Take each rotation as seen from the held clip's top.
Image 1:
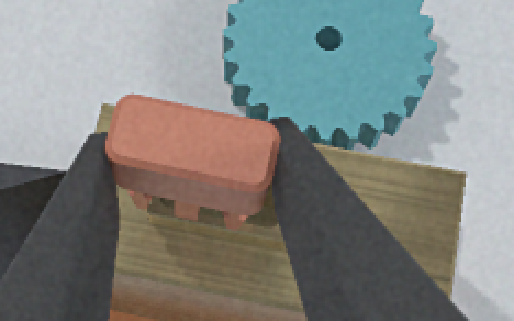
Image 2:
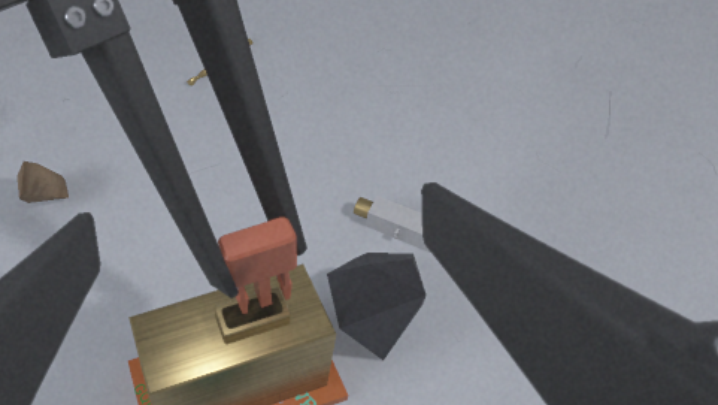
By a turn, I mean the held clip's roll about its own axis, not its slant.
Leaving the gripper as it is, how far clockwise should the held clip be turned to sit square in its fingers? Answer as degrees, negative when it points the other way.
-17
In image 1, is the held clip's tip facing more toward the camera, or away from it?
away
